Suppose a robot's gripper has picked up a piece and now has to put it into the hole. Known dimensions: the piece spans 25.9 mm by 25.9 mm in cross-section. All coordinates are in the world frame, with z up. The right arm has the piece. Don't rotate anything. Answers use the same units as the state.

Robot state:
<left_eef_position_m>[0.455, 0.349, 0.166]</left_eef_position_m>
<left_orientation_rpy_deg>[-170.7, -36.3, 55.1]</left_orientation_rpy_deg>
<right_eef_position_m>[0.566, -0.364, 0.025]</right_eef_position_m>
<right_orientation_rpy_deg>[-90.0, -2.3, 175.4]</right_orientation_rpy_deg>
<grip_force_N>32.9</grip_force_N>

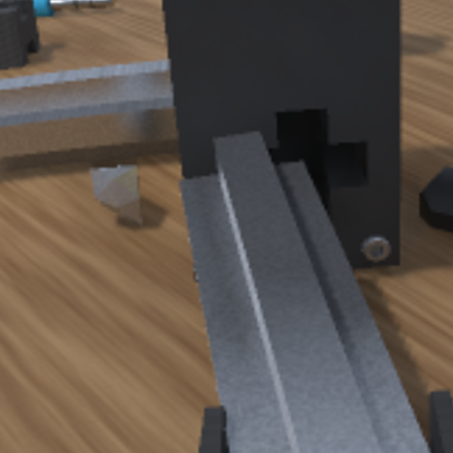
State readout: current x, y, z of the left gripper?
[0.455, 0.349, 0.166]
